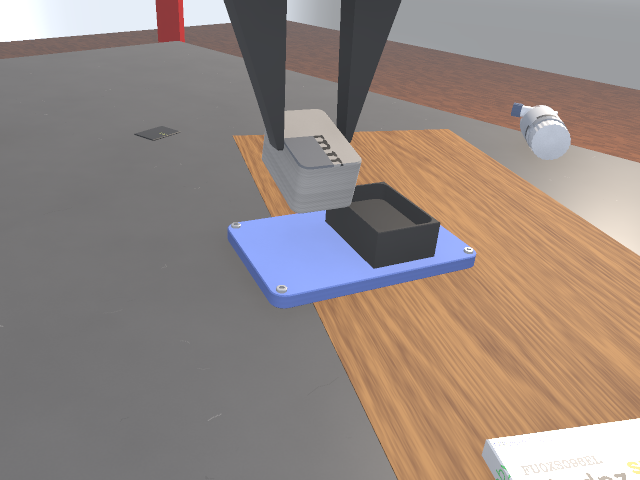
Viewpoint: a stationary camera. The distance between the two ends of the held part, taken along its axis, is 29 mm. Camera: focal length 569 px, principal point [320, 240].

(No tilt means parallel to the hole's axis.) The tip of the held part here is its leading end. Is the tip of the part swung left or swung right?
It's swung left.
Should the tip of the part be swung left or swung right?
It should be swung right.
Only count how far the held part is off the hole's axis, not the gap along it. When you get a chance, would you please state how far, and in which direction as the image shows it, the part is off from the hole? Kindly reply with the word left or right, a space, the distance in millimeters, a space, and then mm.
left 44.2 mm
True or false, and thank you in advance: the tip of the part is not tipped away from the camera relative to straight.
False
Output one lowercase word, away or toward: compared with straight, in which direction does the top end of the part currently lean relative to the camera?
toward
